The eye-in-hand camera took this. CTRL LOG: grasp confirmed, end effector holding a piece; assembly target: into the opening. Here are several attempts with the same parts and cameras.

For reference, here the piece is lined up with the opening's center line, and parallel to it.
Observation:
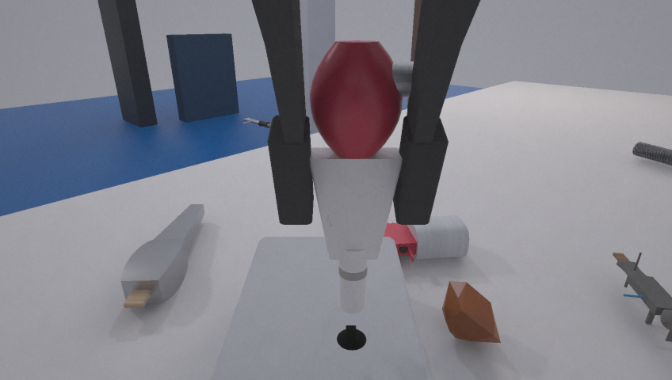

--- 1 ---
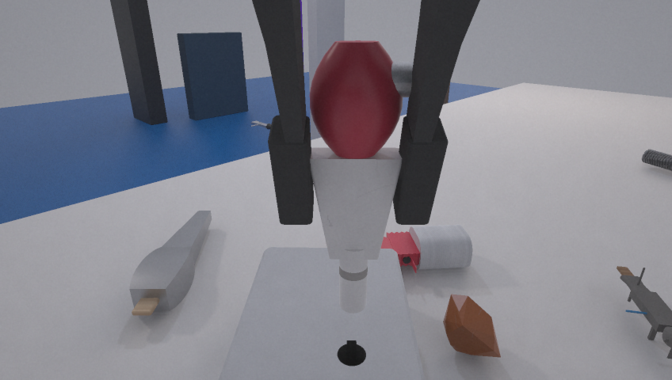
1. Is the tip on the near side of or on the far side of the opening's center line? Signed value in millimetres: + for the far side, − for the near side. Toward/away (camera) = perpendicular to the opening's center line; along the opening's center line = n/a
0.0
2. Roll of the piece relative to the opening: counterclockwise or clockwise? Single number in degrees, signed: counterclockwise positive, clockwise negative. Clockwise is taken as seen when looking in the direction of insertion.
0
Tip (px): [352, 304]
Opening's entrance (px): [351, 354]
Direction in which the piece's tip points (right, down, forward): [0.00, 0.92, 0.39]
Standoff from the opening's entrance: 17.5 mm
